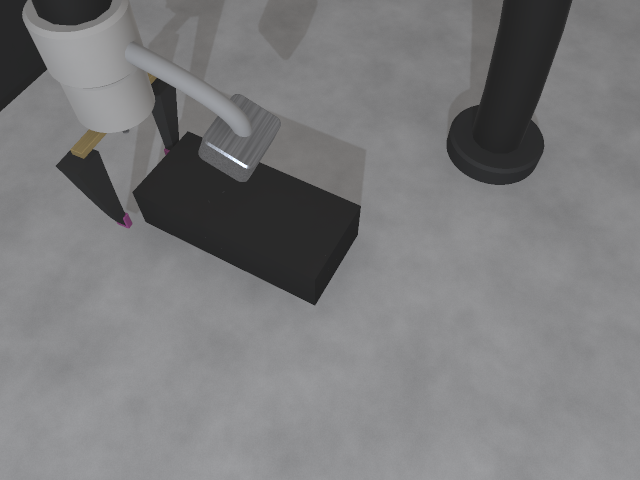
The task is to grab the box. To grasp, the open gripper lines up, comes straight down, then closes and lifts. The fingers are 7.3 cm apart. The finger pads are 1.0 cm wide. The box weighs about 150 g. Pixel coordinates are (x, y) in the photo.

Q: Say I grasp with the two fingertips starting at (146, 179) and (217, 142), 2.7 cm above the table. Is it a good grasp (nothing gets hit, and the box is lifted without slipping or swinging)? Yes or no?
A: No
